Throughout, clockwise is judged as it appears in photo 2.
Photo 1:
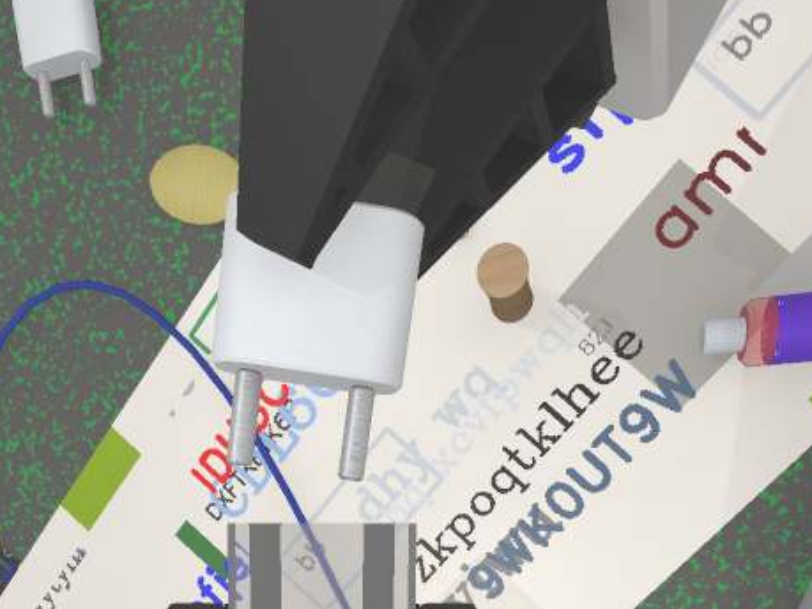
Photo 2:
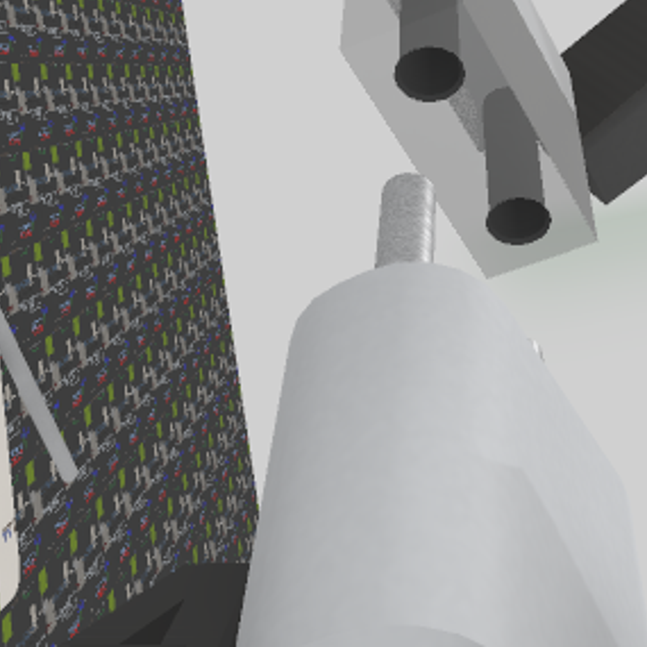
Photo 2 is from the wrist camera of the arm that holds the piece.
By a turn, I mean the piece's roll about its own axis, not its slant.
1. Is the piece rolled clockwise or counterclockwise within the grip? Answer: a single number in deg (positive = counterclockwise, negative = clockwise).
28
